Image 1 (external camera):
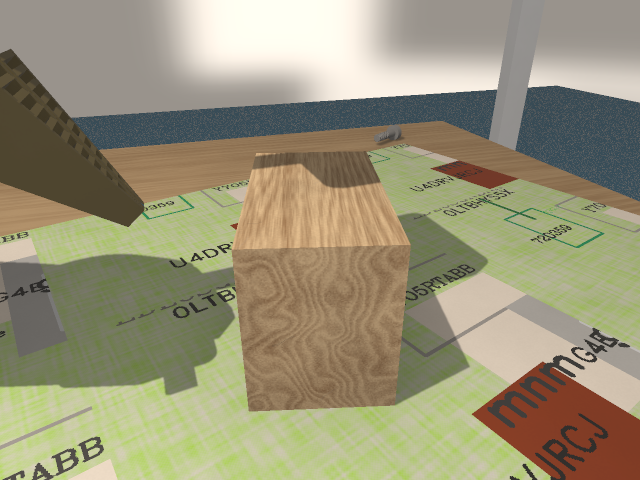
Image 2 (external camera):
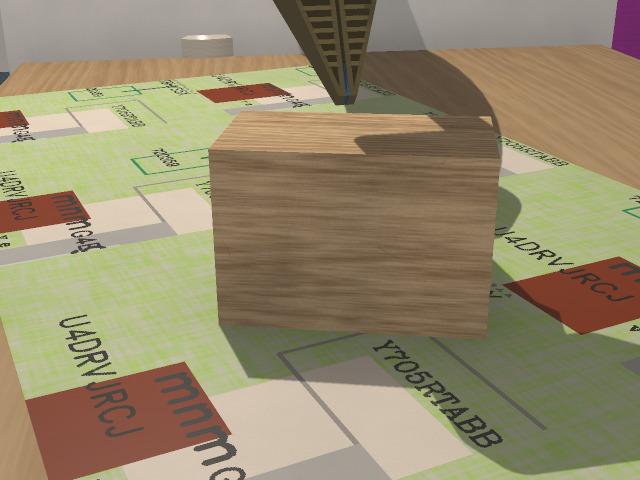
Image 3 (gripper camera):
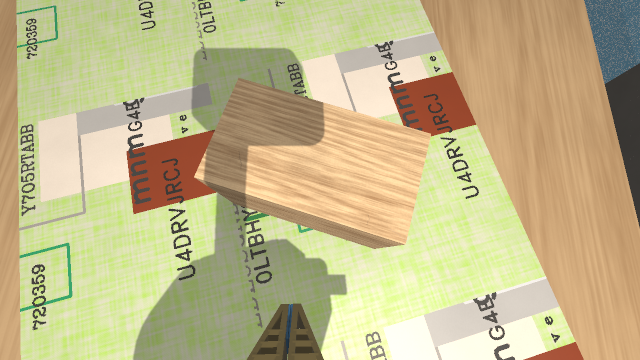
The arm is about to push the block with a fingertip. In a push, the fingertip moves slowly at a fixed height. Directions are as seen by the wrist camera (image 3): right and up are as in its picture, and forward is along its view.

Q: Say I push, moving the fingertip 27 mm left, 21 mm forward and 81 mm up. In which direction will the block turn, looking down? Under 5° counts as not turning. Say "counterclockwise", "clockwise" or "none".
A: clockwise

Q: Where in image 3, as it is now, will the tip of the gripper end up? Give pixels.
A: (239, 123)

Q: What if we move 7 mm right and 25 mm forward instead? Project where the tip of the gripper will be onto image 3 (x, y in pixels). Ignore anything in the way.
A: (310, 288)
